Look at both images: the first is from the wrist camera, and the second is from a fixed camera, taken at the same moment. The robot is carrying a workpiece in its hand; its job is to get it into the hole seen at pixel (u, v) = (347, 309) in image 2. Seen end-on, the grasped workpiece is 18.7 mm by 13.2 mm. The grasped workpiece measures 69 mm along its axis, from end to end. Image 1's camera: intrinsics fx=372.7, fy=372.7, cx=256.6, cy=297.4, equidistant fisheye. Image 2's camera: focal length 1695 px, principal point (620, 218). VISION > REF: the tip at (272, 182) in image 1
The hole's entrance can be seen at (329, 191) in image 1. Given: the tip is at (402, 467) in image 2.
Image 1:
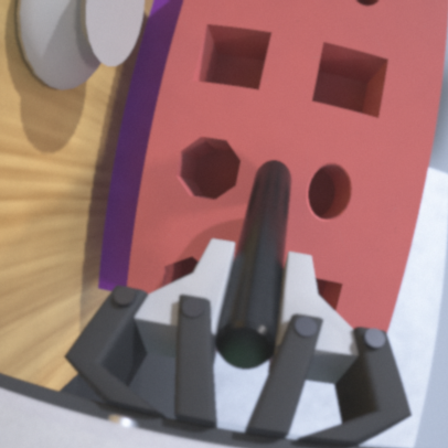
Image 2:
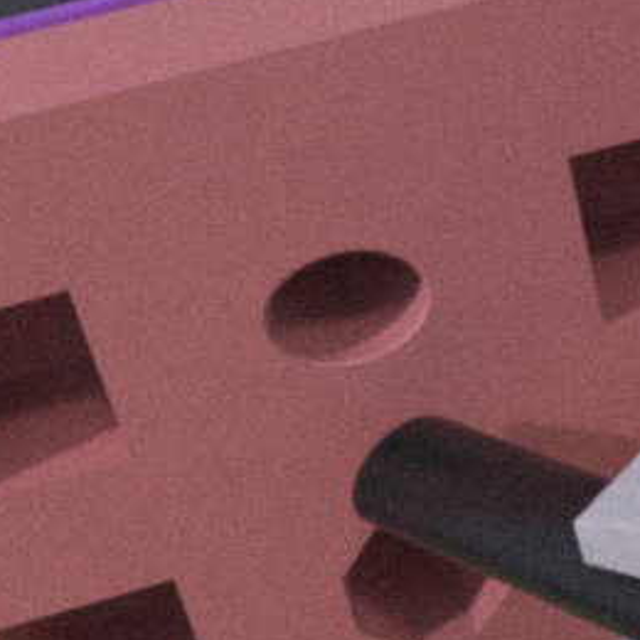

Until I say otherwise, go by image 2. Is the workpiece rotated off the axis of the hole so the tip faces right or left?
left
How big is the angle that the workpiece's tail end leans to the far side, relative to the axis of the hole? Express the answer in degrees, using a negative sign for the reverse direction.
-4
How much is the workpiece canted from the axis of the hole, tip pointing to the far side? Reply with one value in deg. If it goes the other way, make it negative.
4
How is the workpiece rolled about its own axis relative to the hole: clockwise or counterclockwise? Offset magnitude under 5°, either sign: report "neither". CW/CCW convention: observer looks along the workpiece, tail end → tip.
neither
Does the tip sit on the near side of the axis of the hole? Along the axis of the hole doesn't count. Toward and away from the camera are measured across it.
no
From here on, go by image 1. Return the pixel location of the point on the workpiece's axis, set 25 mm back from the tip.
(265, 224)
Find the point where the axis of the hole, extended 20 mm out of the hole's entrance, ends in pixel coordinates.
(339, 190)
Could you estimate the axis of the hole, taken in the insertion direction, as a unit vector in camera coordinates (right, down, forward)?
[0.03, -0.25, 0.97]
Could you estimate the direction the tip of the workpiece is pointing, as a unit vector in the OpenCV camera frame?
[0.12, -0.74, 0.66]
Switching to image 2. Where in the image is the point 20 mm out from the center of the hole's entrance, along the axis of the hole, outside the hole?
(361, 380)
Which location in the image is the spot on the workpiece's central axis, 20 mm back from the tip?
(502, 508)
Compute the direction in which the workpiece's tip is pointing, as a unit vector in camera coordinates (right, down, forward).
[-0.72, -0.16, 0.67]
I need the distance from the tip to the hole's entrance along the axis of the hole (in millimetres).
7.6
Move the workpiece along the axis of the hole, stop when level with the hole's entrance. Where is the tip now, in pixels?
(396, 438)
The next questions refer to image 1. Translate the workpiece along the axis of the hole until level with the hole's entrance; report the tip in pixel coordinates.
(272, 183)
